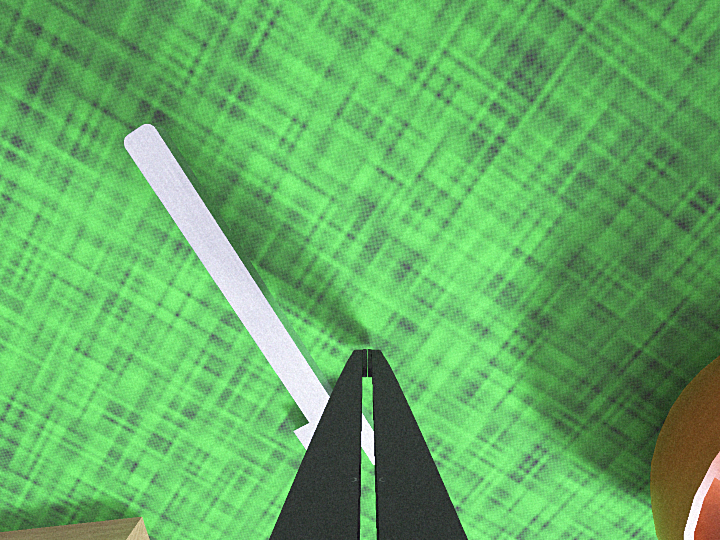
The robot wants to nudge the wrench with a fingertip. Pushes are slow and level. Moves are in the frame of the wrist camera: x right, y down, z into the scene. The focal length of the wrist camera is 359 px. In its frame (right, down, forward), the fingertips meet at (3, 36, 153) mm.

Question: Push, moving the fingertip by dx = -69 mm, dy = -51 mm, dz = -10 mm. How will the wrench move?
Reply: It slides, and turns counterclockwise by about 10° (seen from above).

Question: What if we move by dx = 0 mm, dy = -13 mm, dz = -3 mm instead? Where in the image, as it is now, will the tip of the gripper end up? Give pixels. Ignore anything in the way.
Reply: (367, 325)
